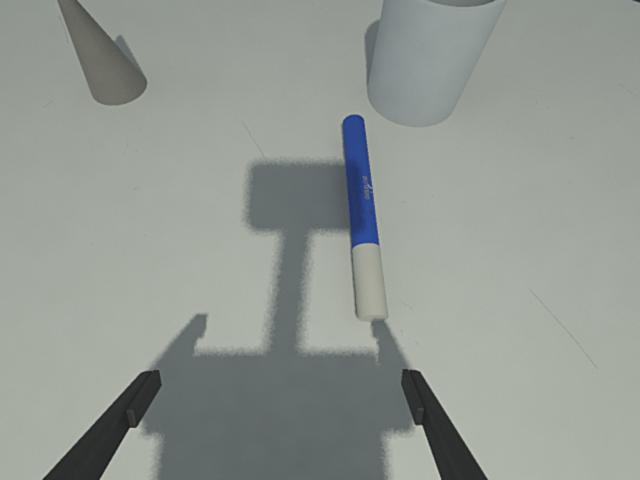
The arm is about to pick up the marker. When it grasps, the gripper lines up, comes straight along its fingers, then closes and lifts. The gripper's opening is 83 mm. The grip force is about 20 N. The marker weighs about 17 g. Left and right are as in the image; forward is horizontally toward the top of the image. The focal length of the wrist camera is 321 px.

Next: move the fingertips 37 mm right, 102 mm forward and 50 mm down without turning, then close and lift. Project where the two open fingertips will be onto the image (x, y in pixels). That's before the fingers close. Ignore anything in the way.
(289, 205) and (421, 206)

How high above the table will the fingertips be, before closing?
6 mm

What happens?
It's held firmly, and lifts cleanly.

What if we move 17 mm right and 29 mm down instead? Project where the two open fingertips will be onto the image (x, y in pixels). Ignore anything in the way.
(229, 381) and (423, 380)

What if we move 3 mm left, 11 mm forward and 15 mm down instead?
(175, 350) and (381, 350)

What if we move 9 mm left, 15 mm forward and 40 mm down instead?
(184, 348) and (358, 347)

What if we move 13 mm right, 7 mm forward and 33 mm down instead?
(224, 365) and (409, 364)

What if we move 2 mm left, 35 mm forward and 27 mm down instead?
(196, 299) and (373, 299)

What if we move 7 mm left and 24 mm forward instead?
(156, 306) and (375, 306)
